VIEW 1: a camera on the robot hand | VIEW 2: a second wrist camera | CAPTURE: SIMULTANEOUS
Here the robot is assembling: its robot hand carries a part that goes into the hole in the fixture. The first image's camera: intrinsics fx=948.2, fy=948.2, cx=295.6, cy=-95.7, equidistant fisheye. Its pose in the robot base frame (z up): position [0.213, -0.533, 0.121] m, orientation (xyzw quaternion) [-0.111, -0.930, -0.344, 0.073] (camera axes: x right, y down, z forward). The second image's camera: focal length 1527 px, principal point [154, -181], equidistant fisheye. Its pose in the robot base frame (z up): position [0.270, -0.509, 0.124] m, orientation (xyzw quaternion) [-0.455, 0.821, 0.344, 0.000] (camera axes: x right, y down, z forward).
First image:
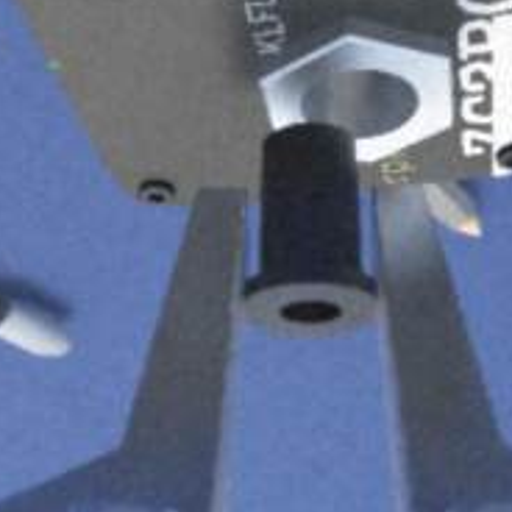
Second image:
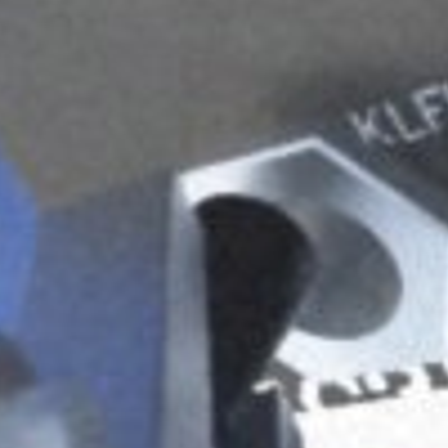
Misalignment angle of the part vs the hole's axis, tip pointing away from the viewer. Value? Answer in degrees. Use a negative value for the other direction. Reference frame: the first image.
-1.3
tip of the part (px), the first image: [309, 148]
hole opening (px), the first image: [360, 106]
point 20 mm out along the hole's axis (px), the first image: [371, 264]
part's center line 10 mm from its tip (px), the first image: [310, 228]
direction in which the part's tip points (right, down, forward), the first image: [0.00, -0.68, 0.73]
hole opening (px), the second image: [315, 272]
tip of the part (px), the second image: [249, 253]
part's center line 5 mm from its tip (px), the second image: [219, 298]
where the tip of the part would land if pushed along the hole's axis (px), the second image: [276, 210]
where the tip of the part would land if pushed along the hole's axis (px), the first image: [308, 111]
